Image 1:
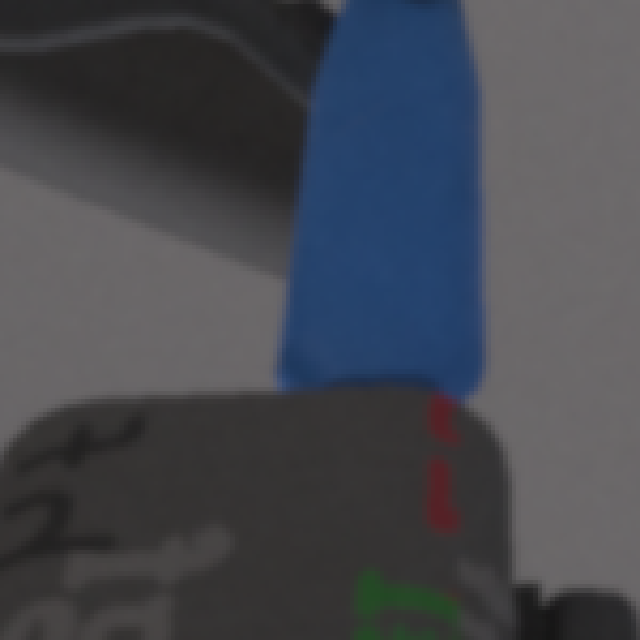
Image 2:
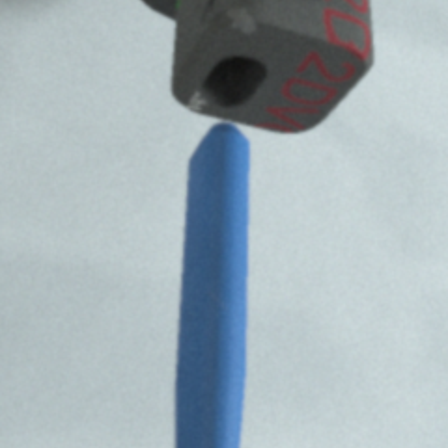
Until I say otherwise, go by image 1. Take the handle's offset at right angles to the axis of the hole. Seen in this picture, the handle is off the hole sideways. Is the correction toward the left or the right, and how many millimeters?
Toward the left, 5 mm
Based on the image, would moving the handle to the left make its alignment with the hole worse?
No
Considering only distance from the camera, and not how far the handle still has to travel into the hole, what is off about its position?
It is too close to the camera
